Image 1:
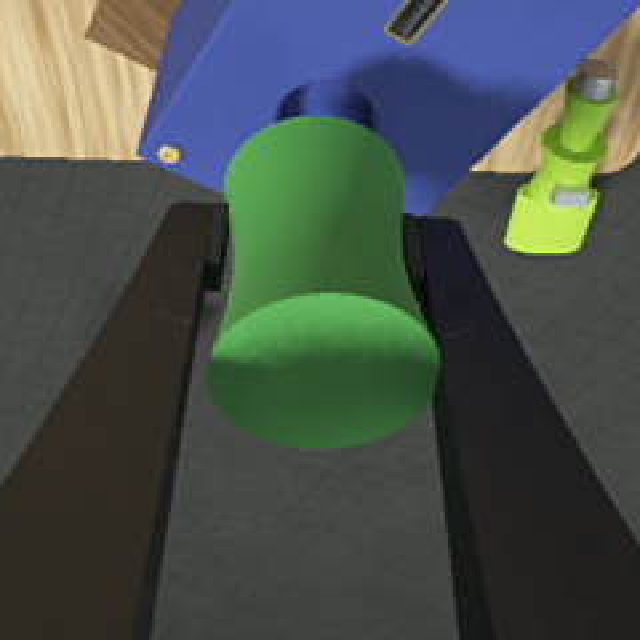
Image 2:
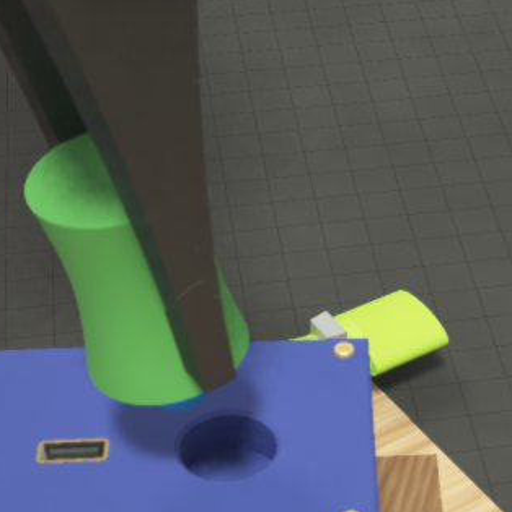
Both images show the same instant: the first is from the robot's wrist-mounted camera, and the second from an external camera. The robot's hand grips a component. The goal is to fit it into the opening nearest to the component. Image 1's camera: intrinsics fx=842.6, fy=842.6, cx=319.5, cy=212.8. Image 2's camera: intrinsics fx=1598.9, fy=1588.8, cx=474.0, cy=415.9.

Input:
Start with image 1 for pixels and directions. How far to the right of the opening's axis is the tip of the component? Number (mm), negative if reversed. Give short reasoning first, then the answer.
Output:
Leading end at (312, 156), opening at (326, 123)
Gap along the axis ≈ 21.5 mm
Pushed straight in, it lands at (314, 84)
Its miss has a component of 12.5 px to the left
Scale that way ≈ 5.04 px/mm
Offset = 12.5 / 5.04 = 2.5 mm
Answer: -2.5
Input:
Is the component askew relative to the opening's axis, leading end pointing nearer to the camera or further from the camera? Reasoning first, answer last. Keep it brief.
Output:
If it were straight, the component would be seen about 41° from end-on
It's seen about 35° from end-on
Its back end leans 41 - 35 = 6° nearer to the camera, so its leading end points further from the camera
Answer: further
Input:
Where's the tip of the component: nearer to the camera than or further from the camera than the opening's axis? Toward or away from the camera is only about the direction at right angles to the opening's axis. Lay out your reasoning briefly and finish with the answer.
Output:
Image 1: leading end at (312, 156), opening at (326, 123)
Image 2: leading end at (181, 390), opening at (227, 444)
Let g be the gap along the axis, d the offset away from image 1's camera, and s the offset to the right in image 1
s ≈ -2.5 mm
In image 1 it looks 5.9 mm out along the axis: 0.63 g + 0.78 d + 0.01 s = 5.9
In image 2 it looks -7.6 mm across the axis (right is positive): 0.9 d - 0.44 s = -7.6
Solving: g = 21.4 mm, d = -9.7 mm
Answer: nearer
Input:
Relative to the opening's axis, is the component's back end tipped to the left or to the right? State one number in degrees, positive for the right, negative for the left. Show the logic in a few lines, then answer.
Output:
Leading end at (312, 156)
50 mm back along its center line: (324, 375)
If it were straight, that would be at (305, 401)
The difference has a component of 18.3 px to the right
At about 7.57 px/mm, that's 18.3 / 7.57 = 2.4 mm
Its back end leans asin(2.4 / 50) = 3° that way, so its leading end points to the left
Answer: 3
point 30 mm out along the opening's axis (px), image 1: (325, 229)
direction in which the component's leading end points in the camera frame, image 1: [-0.04, -0.62, 0.78]
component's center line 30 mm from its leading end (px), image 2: (143, 268)
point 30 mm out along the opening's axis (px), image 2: (215, 330)
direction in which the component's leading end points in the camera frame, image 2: [0.09, 0.71, 0.69]
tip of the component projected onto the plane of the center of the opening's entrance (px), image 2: (191, 470)
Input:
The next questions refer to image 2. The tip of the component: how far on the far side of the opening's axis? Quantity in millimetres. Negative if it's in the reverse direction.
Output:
-6.3
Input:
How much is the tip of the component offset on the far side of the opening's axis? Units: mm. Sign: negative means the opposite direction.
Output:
-6.3
